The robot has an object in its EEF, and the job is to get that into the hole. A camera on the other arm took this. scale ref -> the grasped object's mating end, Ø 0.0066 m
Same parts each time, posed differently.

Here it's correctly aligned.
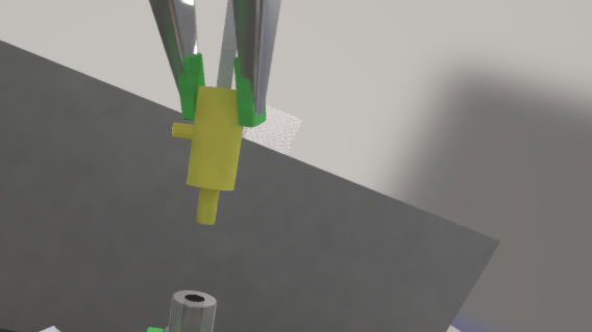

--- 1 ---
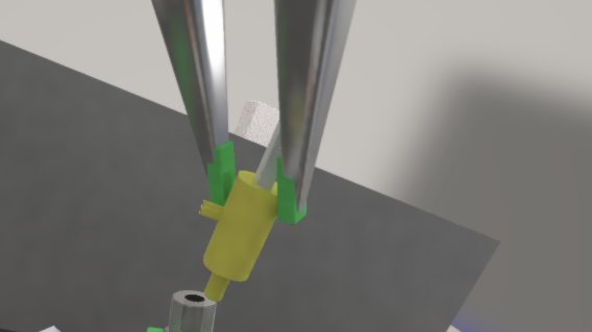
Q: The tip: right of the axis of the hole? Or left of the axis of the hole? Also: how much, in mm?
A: Right, 6.2 mm

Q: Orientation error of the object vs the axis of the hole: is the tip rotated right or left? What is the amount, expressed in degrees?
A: Left, 13°

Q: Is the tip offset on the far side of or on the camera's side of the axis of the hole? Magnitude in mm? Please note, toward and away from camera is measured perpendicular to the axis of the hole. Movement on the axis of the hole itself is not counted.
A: Camera's side, 5.1 mm
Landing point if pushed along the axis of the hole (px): (210, 305)
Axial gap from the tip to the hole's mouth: 3.6 mm

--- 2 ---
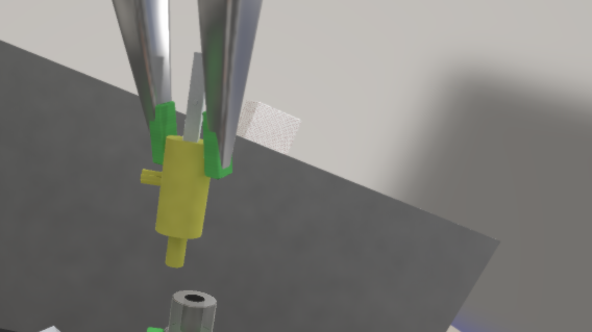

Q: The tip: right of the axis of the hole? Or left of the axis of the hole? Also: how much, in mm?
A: Left, 8.9 mm

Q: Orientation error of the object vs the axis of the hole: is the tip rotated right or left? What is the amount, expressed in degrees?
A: Left, 1°

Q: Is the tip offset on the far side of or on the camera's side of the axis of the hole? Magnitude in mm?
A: Far side, 0.2 mm
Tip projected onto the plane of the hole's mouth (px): (170, 294)
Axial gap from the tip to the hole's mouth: 11.7 mm

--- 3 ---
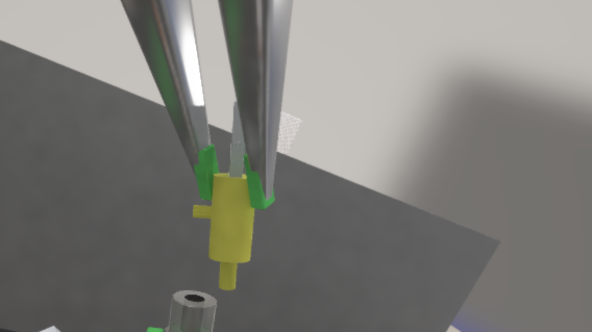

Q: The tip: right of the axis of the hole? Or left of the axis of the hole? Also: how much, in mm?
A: Right, 11.5 mm

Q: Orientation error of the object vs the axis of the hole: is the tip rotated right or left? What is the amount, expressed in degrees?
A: Right, 4°

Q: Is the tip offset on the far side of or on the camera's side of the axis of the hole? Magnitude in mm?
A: Far side, 16.2 mm
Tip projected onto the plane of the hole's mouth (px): (226, 288)
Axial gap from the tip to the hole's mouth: 0.4 mm

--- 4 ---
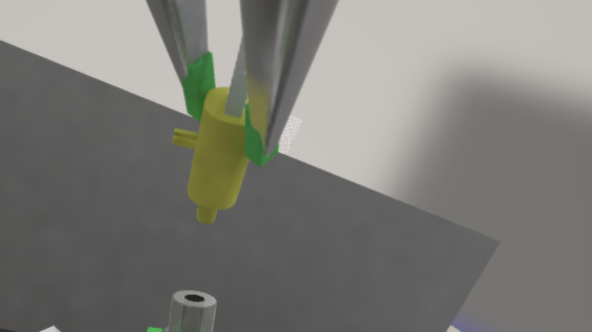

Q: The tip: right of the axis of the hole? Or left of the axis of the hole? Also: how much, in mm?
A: Left, 0.1 mm

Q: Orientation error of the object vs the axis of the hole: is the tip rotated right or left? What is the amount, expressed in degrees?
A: Left, 5°

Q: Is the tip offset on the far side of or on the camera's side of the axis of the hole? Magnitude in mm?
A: Camera's side, 2.6 mm
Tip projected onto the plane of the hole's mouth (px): (193, 300)
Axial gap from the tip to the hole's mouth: 30.7 mm

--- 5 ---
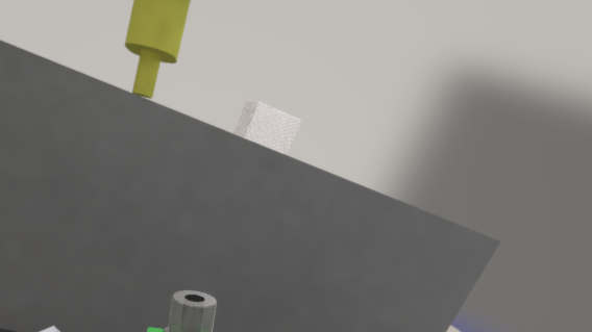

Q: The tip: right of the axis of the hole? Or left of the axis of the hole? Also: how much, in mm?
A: Left, 25.7 mm

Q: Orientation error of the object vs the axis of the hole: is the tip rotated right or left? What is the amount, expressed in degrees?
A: Left, 7°

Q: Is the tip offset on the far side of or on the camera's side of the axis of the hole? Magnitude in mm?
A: Camera's side, 3.5 mm
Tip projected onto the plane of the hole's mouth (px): (123, 293)
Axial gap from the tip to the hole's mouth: 67.4 mm
